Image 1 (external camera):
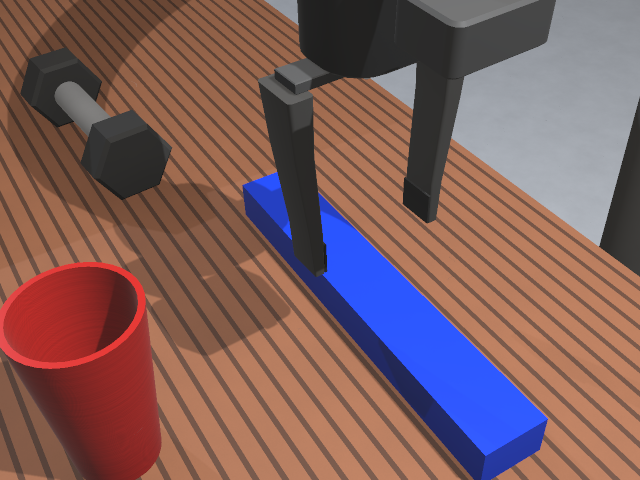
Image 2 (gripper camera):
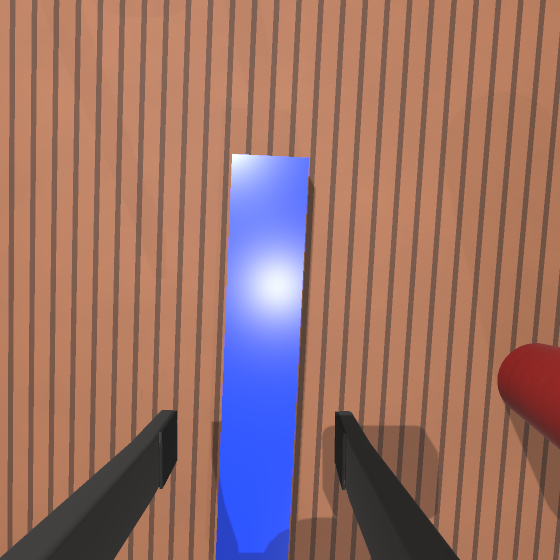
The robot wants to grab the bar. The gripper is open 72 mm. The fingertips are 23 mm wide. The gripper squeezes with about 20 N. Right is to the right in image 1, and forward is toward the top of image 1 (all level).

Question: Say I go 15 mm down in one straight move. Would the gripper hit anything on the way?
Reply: No.
